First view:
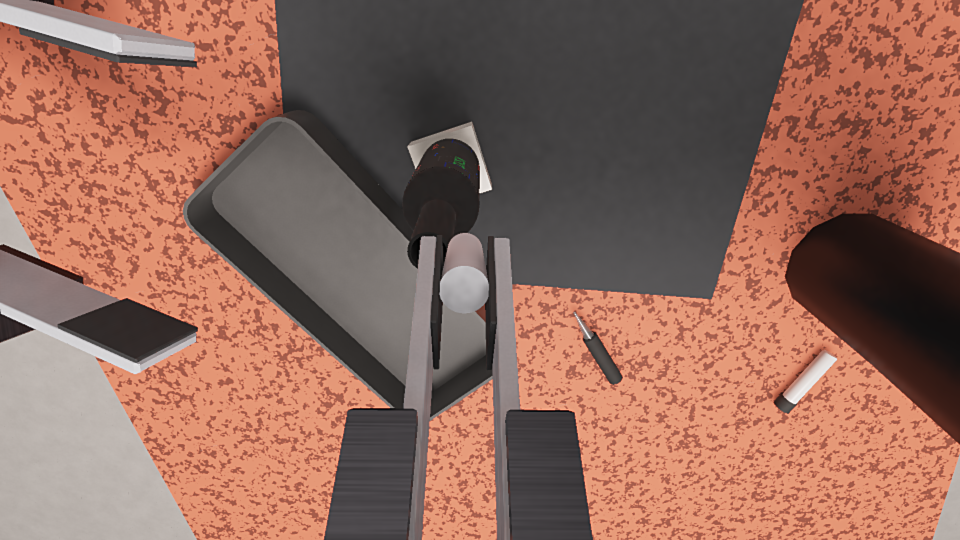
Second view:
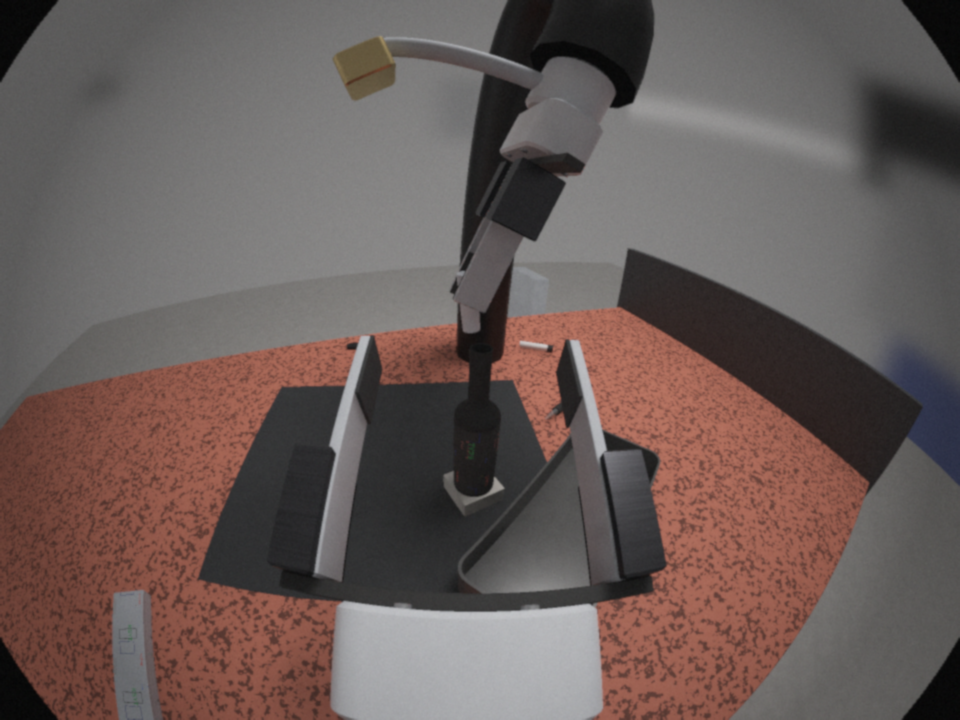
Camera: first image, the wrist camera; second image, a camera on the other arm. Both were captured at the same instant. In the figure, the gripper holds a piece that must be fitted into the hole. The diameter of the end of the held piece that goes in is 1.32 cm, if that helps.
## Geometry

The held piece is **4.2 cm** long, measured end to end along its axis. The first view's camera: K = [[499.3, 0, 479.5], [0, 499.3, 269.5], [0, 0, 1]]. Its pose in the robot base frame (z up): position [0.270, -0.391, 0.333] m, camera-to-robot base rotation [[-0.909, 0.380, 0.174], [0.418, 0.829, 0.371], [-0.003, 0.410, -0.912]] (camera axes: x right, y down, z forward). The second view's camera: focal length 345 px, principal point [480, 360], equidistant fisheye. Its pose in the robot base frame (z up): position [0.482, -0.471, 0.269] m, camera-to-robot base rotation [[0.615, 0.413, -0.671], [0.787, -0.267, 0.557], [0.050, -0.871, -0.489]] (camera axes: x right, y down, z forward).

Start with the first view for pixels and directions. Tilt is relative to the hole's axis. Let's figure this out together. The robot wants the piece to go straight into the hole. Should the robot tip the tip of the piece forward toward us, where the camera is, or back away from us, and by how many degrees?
Forward toward us, 7 degrees.
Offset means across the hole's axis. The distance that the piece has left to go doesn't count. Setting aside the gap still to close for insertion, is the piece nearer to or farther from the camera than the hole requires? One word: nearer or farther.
nearer
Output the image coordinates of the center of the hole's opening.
[428, 252]
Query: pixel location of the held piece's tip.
[465, 249]
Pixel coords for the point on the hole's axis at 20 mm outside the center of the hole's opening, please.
[423, 274]
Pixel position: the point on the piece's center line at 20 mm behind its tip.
[464, 266]
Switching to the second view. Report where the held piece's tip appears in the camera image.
[471, 329]
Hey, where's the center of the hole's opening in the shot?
[481, 348]
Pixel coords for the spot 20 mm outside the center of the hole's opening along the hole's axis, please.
[483, 321]
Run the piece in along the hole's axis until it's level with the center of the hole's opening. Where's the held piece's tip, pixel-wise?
[471, 339]
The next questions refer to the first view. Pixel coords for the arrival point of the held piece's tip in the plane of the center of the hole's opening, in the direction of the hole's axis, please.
[465, 241]
